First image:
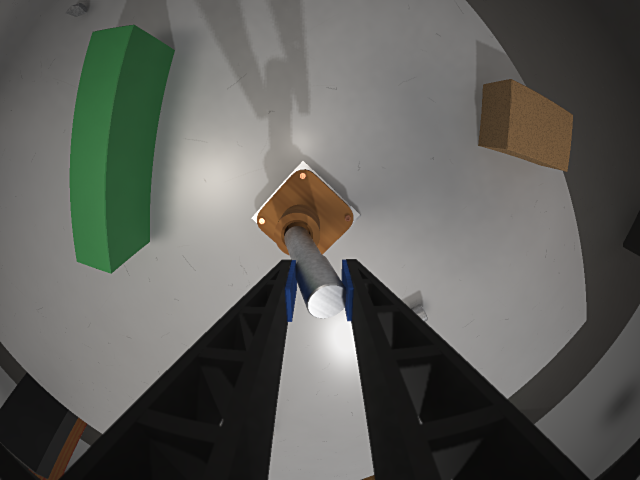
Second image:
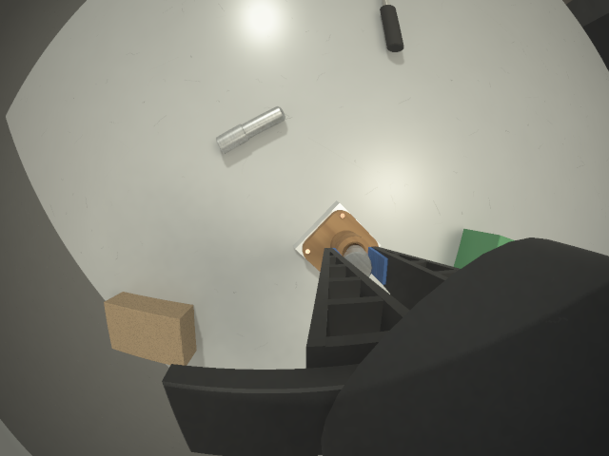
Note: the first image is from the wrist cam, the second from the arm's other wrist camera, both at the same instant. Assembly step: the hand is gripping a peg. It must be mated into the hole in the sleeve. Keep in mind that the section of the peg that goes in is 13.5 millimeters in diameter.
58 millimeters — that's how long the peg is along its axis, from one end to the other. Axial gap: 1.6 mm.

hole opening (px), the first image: [297, 235]
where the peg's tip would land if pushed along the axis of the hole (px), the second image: [354, 253]
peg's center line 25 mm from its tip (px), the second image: [355, 259]
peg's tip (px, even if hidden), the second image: [355, 254]
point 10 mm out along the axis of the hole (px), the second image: [358, 257]
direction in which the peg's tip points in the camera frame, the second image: [0.18, -0.02, 0.98]
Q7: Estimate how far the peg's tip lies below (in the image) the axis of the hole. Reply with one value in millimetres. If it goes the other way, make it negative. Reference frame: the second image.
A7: 0.0
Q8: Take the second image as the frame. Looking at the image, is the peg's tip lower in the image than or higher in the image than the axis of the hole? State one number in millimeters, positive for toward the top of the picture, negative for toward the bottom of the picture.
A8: 0.0
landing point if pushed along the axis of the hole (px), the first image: [296, 235]
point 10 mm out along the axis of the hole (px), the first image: [295, 241]
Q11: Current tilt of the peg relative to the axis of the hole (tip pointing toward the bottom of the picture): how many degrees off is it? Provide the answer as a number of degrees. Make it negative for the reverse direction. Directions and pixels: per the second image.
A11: 8
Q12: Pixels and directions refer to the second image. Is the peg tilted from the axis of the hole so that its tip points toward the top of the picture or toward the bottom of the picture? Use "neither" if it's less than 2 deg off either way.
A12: down
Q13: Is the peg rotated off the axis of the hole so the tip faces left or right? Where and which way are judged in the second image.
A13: right
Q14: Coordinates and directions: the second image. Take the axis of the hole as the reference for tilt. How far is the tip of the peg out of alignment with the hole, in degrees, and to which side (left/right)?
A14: 16 degrees, right
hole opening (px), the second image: [354, 253]
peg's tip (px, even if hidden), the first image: [296, 236]
